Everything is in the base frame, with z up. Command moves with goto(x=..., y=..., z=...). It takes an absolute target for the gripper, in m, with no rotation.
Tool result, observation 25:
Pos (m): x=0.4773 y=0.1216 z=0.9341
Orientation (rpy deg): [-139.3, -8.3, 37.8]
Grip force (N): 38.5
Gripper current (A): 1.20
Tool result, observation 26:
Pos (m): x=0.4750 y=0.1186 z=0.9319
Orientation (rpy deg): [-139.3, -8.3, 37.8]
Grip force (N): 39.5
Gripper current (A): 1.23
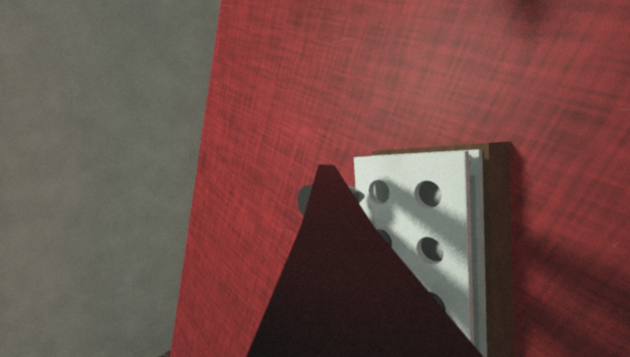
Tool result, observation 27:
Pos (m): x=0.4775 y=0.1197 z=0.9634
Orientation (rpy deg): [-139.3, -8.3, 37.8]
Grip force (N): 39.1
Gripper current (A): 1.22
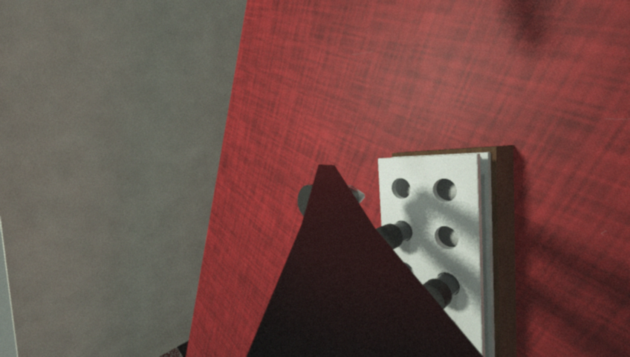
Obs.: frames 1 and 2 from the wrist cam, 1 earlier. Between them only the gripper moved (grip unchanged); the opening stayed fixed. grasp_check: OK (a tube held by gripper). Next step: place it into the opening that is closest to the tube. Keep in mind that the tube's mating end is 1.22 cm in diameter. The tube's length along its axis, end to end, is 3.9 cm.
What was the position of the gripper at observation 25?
x=0.4773 y=0.1216 z=0.9341

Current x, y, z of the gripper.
x=0.4775 y=0.1197 z=0.9634

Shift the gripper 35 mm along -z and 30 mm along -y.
goto(x=0.4775, y=0.0897, z=0.9284)
